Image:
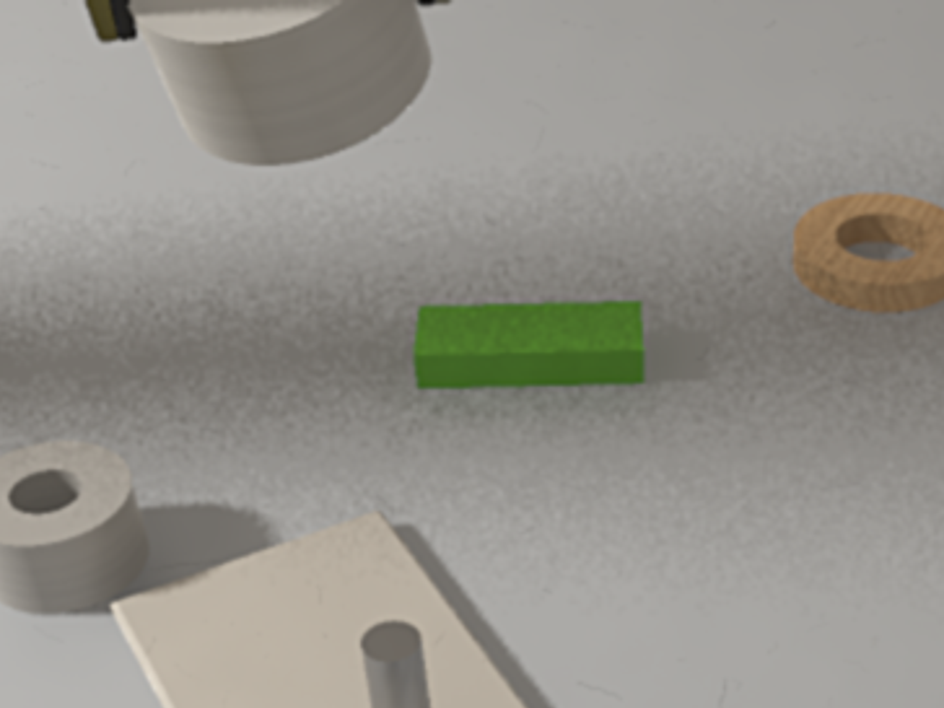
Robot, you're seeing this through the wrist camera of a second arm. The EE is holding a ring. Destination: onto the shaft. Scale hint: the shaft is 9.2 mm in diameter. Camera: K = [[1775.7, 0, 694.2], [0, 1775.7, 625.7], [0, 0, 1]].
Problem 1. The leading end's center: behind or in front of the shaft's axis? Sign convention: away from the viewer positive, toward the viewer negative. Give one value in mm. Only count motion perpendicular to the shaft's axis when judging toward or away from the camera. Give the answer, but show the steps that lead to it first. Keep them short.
Leading end at [307, 84], shaft at [391, 641]
Gap along the axis ≈ 89.7 mm
Pushed straight on, it lands at [392, 645]
Its miss has a component of 4.9 px toward the viewer
Scale that way ≈ 4.51 px/mm
Offset = 4.9 / 4.51 = 1.1 mm
=> -1.1
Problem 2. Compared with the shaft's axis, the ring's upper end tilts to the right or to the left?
left
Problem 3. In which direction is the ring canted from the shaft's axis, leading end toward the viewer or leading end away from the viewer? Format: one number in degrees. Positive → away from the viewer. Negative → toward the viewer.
8
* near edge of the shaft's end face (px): [394, 661]
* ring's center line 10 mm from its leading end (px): [278, 9]
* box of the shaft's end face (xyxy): [360, 620, 421, 661]
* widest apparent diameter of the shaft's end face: 61 px
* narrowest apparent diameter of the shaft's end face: 41 px
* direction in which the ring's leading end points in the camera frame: [0.15, 0.60, 0.79]
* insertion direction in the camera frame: [-0.01, 0.73, 0.68]
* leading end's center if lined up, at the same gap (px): [305, 80]
